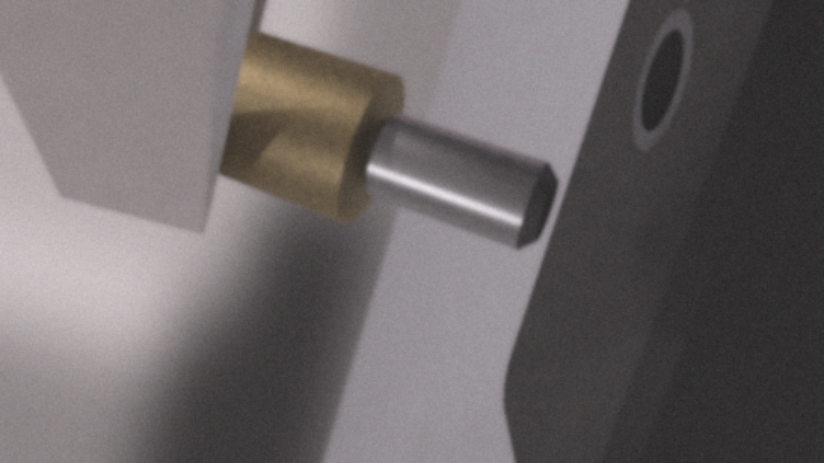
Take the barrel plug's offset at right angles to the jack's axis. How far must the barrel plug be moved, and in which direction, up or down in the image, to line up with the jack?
8.9 mm up
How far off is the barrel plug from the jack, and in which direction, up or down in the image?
8.9 mm down
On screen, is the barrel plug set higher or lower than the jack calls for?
lower
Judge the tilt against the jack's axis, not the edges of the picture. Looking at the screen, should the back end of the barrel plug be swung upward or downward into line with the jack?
downward
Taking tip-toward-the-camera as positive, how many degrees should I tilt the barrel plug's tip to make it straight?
-20 degrees
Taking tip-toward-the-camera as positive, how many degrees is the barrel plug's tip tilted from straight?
20 degrees
